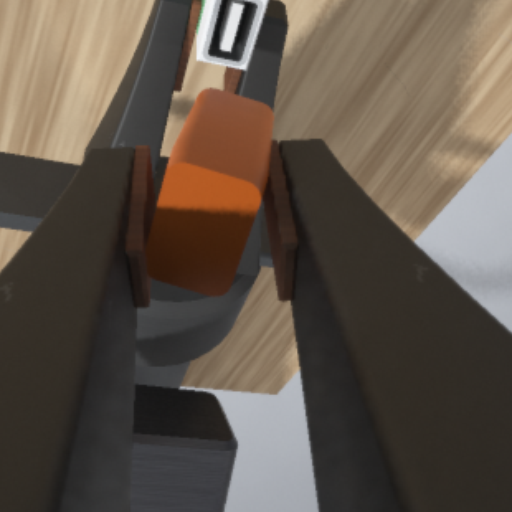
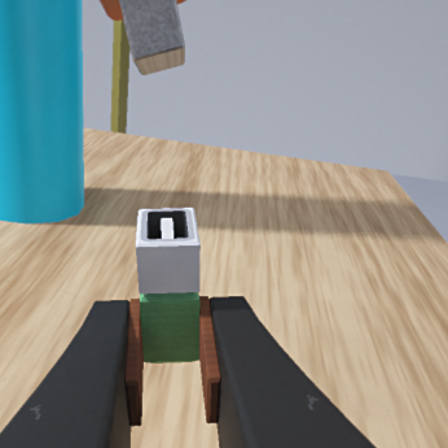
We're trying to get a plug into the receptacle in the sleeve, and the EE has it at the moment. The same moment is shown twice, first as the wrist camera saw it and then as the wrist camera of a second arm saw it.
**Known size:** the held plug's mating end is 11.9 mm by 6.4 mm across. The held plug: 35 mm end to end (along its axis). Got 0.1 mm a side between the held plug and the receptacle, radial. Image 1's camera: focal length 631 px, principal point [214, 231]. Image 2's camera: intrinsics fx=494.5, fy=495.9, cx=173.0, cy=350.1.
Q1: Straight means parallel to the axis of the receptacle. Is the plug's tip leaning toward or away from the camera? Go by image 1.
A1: It's leaning away from the camera.
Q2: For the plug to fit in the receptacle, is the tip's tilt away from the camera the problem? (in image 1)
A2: Yes
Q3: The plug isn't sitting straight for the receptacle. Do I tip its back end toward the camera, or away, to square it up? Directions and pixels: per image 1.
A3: Away
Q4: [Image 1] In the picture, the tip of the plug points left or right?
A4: right
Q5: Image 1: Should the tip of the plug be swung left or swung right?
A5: It should be swung left.
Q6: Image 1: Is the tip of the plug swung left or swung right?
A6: It's swung right.
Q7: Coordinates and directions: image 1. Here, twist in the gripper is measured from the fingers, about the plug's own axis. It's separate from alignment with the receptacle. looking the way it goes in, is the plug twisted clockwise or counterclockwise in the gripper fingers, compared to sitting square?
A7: clockwise
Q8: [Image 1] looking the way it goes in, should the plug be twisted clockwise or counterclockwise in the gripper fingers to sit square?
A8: counterclockwise
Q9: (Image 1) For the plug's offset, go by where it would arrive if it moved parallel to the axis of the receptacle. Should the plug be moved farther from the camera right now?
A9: No
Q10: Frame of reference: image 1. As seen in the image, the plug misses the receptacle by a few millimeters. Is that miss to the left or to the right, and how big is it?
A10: To the left, 2 mm
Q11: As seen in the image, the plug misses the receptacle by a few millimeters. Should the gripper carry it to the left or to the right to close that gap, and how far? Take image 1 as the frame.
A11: To the right, 2 mm
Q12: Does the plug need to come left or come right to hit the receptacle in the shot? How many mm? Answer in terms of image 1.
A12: Right, 2 mm
